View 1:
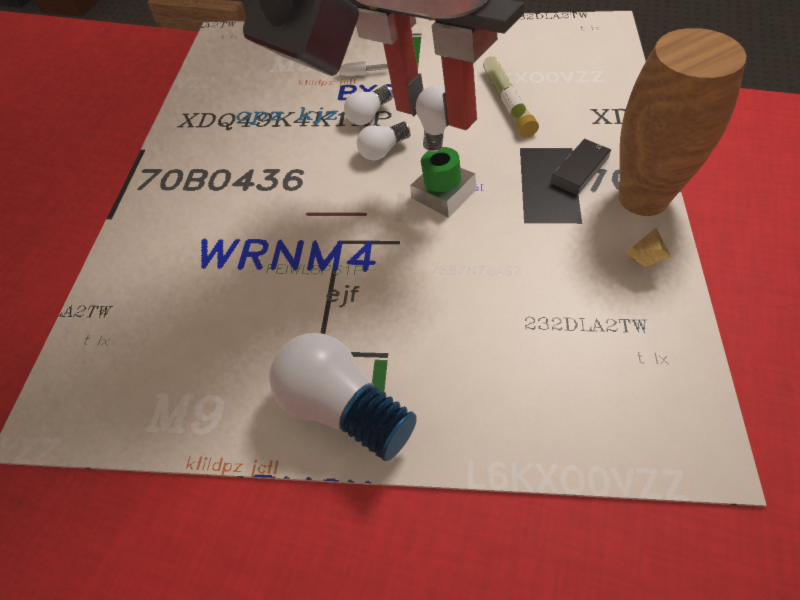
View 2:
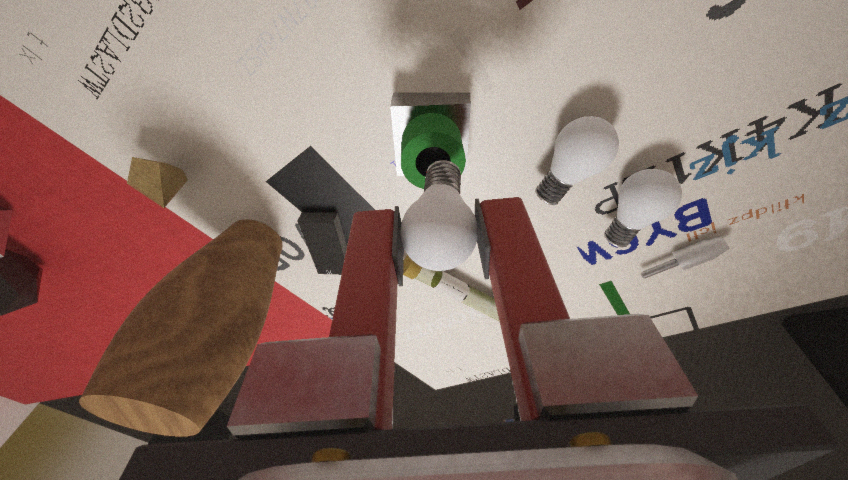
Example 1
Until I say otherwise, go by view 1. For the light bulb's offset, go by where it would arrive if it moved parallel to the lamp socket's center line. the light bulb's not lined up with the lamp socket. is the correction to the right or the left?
to the right

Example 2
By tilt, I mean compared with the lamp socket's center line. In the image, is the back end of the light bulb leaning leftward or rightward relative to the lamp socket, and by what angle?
Rightward, 11°

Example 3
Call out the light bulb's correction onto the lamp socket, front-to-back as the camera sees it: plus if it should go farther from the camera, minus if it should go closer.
-1 mm

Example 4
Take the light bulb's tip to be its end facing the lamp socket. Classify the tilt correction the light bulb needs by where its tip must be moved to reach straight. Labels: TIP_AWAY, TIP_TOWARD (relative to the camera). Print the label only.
TIP_AWAY
